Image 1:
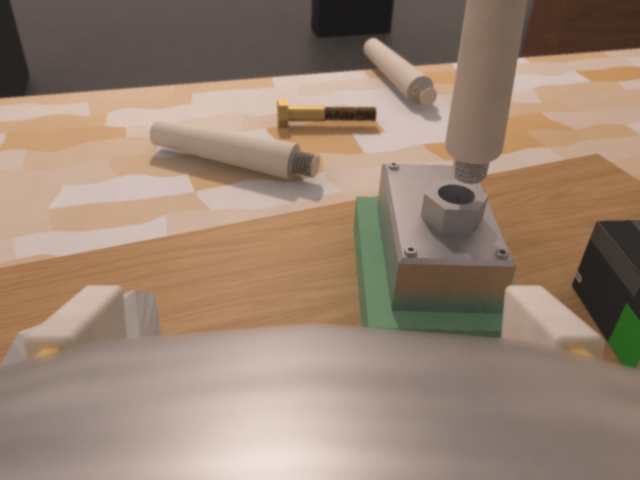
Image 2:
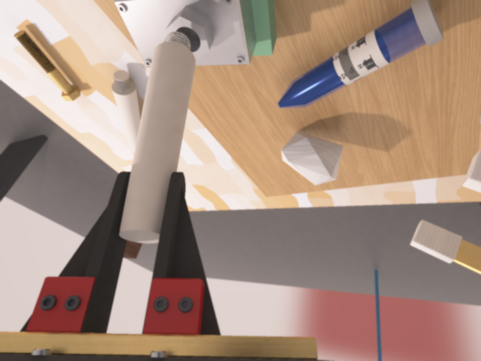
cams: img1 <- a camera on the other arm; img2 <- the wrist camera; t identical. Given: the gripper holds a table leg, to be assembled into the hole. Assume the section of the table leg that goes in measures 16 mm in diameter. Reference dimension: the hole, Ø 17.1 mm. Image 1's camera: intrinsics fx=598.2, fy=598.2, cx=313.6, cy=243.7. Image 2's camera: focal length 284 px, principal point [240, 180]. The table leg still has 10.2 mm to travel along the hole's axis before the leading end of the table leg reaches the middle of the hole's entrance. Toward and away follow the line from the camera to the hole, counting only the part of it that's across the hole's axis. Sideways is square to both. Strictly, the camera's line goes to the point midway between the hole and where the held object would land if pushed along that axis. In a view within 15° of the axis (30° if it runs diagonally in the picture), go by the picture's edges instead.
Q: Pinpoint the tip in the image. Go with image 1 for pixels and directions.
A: [469, 173]
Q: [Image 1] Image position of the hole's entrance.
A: [456, 194]
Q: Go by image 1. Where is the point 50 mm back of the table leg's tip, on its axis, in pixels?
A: [484, 76]
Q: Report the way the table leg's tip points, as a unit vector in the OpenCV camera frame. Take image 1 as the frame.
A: [0.07, 0.67, 0.74]
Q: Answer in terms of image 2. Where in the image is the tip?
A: [177, 42]
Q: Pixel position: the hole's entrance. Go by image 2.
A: [187, 40]
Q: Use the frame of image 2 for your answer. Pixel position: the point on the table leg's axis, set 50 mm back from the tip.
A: [166, 104]
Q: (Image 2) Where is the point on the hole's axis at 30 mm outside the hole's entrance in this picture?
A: [171, 69]
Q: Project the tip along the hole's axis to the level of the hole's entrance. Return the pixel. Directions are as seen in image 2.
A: [183, 33]
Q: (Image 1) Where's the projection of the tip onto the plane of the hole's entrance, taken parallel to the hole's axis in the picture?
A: [465, 192]
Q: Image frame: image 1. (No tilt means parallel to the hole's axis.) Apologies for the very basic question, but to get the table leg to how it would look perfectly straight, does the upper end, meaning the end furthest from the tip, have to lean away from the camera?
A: Yes
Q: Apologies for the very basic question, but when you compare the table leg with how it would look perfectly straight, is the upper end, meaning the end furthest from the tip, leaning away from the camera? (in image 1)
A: No
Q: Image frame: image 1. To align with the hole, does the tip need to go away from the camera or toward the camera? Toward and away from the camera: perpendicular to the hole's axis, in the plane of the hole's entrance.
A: Toward
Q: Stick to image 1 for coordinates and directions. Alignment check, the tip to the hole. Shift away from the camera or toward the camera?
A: Toward
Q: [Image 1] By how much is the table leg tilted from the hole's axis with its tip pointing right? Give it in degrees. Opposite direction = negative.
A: 2
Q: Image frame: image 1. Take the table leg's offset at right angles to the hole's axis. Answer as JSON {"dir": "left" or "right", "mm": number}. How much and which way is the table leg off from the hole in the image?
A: {"dir": "right", "mm": 3.6}
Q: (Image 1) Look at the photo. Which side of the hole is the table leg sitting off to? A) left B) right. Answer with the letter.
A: B
